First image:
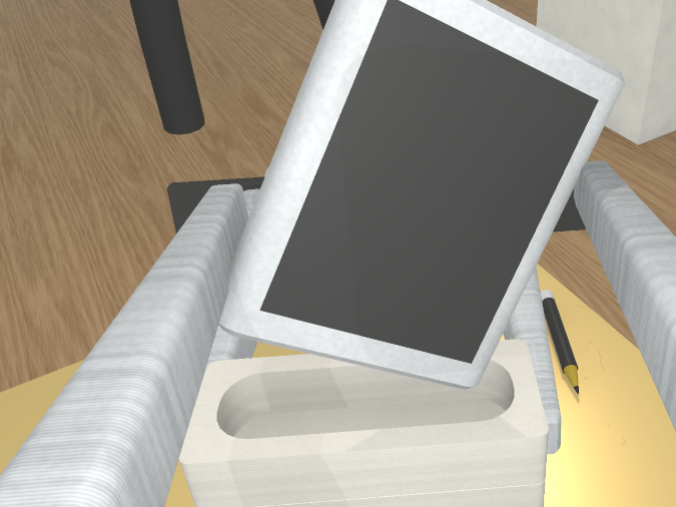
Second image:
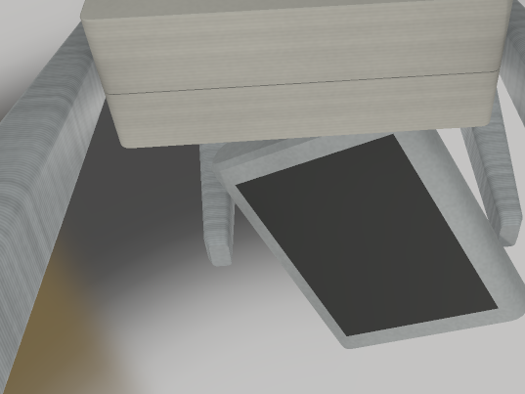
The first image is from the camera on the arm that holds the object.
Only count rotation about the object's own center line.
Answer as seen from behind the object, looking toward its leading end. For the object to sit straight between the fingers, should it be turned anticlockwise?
No
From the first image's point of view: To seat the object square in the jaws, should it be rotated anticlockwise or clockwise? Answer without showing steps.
Clockwise
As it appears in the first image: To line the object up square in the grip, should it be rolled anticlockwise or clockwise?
Clockwise
